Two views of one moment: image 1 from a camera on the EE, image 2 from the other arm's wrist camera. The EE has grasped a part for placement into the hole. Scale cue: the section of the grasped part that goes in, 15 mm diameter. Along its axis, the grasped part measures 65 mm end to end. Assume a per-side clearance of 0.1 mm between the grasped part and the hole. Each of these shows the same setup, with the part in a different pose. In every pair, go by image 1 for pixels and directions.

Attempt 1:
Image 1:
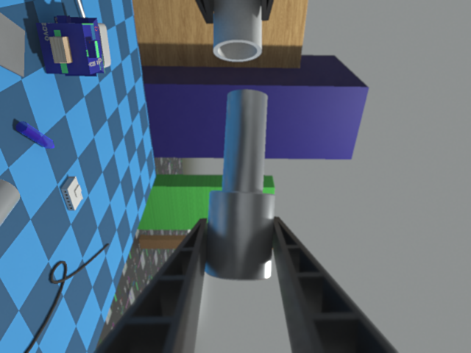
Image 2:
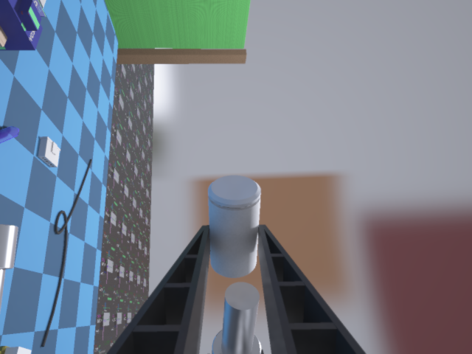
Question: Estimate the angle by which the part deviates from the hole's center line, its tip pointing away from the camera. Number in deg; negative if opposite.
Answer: +1
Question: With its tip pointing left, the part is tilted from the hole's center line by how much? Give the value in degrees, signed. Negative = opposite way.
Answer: -3
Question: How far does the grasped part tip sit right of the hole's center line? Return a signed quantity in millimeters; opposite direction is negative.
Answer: +4
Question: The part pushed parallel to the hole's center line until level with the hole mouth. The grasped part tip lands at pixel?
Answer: [247, 48]
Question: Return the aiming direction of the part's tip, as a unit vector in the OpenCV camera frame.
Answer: [0.06, -1.00, 0.08]

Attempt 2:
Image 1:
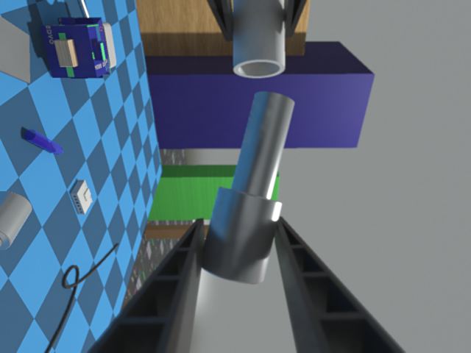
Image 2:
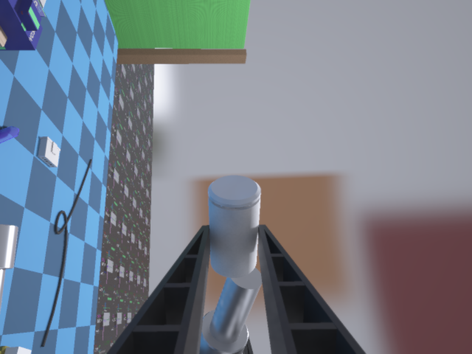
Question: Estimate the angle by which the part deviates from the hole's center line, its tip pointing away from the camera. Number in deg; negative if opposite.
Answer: +2
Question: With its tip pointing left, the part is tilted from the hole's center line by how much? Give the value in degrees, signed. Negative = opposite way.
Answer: -15
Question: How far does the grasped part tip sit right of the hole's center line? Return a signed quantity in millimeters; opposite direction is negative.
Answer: +6
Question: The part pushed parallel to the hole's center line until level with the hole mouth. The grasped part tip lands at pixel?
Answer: [274, 70]
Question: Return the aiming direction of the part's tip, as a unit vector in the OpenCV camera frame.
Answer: [0.25, -0.97, 0.04]

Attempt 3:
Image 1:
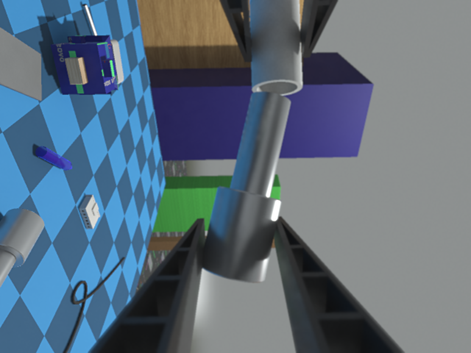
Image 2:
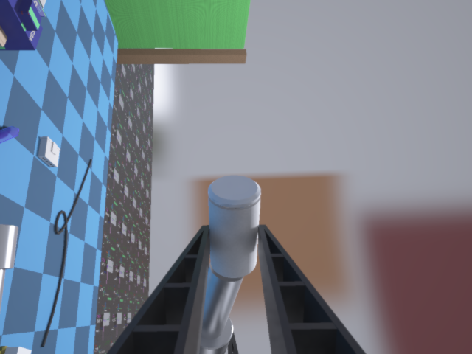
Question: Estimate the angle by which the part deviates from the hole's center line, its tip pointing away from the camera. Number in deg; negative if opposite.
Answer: +3
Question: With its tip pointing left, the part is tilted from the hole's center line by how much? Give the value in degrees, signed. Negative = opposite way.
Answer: -14
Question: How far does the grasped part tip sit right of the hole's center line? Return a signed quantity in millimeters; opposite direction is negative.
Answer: -2
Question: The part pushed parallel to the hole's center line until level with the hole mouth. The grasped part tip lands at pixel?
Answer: [270, 88]
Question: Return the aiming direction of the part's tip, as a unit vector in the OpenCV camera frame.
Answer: [0.22, -0.97, 0.07]

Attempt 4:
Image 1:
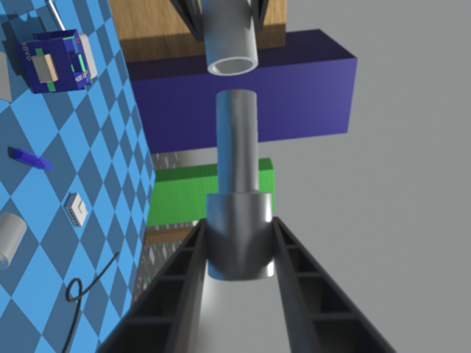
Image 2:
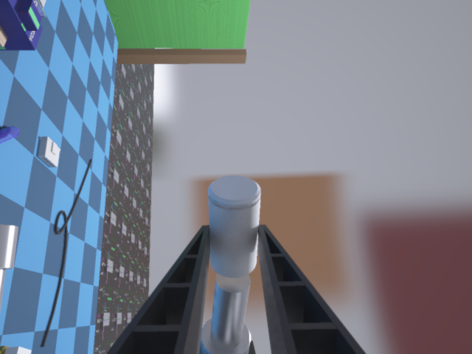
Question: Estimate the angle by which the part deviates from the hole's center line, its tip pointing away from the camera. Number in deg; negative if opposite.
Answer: +3
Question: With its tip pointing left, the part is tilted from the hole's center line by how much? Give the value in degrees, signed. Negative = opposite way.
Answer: -5
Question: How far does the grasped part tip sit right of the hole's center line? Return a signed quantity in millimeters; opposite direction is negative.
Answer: 0
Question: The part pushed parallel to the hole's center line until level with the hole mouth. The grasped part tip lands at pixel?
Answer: [232, 66]
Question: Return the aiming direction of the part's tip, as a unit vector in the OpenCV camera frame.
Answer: [-0.03, -1.00, 0.06]
